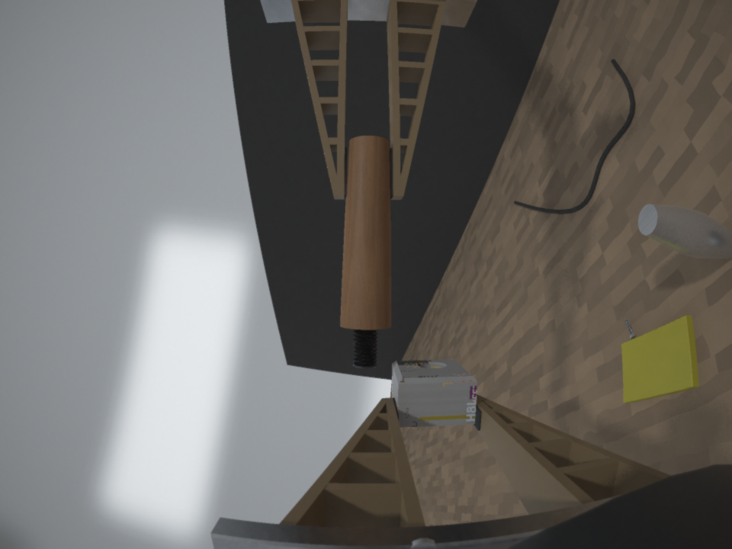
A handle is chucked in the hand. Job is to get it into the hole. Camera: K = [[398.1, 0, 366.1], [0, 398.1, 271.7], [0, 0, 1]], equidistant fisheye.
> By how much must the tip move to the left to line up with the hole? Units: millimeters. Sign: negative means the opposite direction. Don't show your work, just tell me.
-27.6

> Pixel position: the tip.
(364, 366)

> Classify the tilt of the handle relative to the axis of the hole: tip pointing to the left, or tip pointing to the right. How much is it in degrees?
Left, 1 deg

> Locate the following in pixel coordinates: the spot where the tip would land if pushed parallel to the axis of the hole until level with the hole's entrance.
(364, 366)

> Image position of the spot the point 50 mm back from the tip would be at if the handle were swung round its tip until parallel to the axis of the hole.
(364, 242)

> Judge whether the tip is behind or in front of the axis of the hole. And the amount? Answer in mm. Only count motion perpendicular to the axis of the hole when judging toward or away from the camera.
In front, 3.7 mm

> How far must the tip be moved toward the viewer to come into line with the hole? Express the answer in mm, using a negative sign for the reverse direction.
-3.7

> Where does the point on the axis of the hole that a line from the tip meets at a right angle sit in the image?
(432, 364)

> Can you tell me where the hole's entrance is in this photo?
(432, 365)

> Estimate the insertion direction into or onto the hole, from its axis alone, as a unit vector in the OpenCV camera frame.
[0.00, 1.00, -0.01]

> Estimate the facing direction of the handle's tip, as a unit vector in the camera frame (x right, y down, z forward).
[-0.02, 1.00, -0.01]
